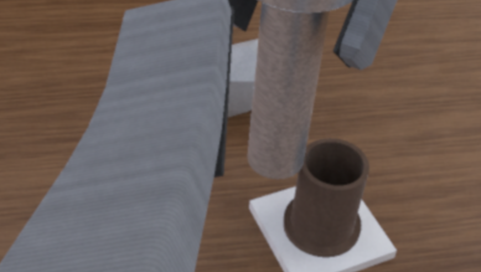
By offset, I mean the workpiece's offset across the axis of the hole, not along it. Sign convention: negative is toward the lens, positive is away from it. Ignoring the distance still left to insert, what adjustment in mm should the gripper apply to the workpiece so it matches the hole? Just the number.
3
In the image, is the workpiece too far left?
Yes
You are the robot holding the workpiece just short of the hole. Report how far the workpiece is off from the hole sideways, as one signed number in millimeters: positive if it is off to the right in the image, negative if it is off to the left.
-15 mm
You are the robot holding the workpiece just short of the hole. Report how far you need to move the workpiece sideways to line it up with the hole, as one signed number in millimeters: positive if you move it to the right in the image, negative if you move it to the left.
+15 mm
